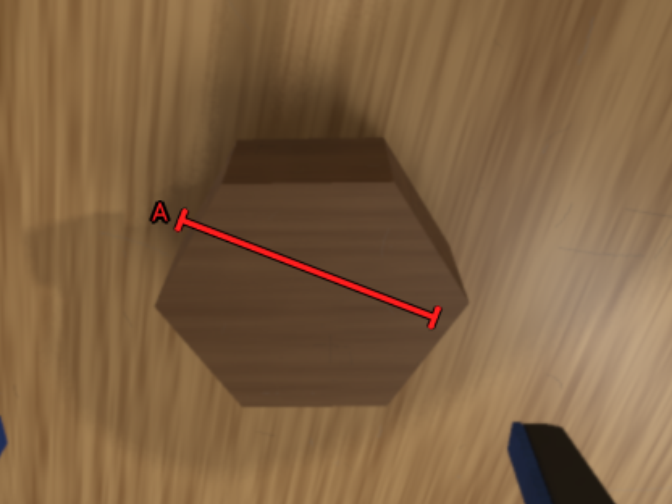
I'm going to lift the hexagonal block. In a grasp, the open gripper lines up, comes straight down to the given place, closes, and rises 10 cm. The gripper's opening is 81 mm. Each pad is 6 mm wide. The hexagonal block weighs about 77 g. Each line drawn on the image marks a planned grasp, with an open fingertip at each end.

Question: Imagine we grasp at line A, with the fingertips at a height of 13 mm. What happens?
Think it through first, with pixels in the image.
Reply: Open fingertips: (181, 220) and (434, 317)
Way in: clear.
The fingers overlap it by 15 mm from their tips.
Width at the pads: 73 mm
Once gripped, the pads press on it about 5° from head-on.
Weight: about 77 g
Center of mass: (312, 273), 0 mm horizontally from the middle of where it's gripped
The pads can hold that.
Answer: It's held firmly, and lifts cleanly.
